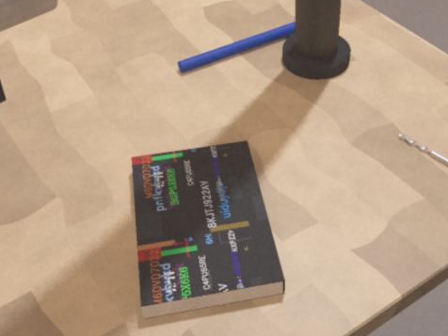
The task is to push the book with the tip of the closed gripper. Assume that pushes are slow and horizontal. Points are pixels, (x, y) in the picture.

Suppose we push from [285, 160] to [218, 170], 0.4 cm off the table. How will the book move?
It slides, and turns counterclockwise by about 20° (seen from above).
